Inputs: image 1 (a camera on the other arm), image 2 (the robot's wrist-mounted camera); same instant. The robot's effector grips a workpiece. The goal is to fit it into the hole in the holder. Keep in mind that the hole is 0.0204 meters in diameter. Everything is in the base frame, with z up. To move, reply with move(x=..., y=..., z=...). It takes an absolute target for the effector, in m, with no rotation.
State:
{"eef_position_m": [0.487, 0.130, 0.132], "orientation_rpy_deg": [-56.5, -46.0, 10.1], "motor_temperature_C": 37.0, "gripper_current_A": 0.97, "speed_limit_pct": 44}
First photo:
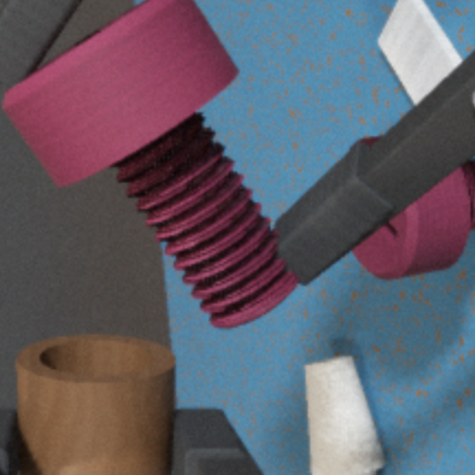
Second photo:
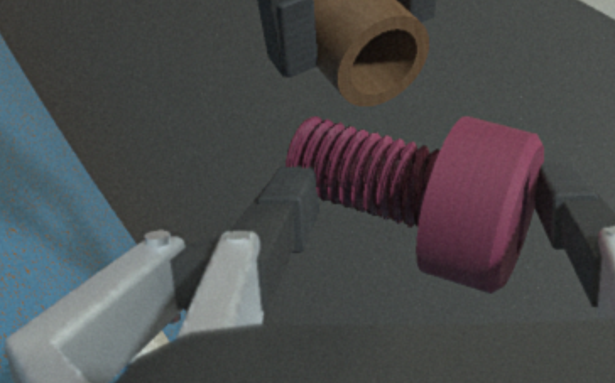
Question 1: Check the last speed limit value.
44%
